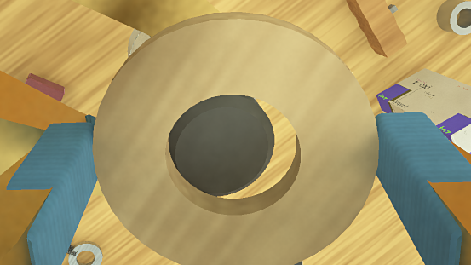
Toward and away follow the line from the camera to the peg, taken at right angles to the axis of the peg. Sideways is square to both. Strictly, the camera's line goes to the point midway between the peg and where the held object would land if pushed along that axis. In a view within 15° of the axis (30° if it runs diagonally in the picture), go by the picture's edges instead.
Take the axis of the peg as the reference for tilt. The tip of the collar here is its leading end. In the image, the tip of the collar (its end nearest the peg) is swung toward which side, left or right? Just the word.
right
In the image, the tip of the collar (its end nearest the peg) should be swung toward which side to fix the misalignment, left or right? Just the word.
left
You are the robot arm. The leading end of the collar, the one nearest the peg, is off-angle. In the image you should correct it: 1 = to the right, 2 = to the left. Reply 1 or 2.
2
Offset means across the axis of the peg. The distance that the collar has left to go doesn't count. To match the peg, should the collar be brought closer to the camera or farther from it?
Farther
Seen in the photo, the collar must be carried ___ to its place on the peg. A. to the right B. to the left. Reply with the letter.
B
